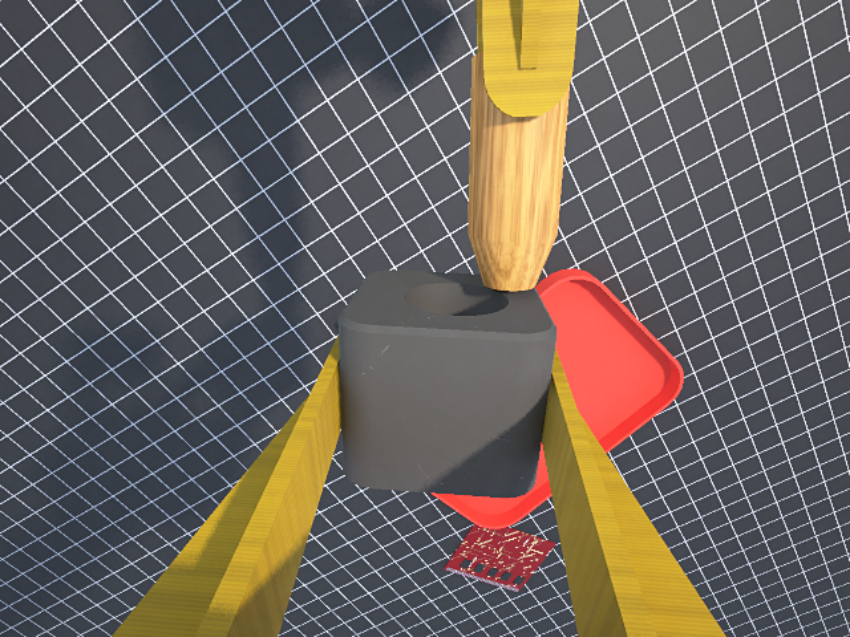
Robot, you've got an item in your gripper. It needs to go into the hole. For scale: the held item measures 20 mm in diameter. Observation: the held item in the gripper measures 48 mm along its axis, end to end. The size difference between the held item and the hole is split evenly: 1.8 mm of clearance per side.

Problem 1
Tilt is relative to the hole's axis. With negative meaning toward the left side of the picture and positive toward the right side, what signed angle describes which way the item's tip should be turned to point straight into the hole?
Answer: -3°
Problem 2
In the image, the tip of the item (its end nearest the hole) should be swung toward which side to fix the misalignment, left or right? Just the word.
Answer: left
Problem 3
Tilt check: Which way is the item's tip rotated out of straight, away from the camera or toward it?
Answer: The tip is rotated 2° toward the camera.
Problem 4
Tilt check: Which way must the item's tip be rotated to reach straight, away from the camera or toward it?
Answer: The tip must be rotated 2° away from the camera.
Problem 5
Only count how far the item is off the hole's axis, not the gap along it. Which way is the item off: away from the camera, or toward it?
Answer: away
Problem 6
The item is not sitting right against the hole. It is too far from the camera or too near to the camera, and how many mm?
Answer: Too far from the camera, by 7.8 mm.
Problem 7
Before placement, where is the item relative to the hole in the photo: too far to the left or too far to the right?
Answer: It's too far to the right.
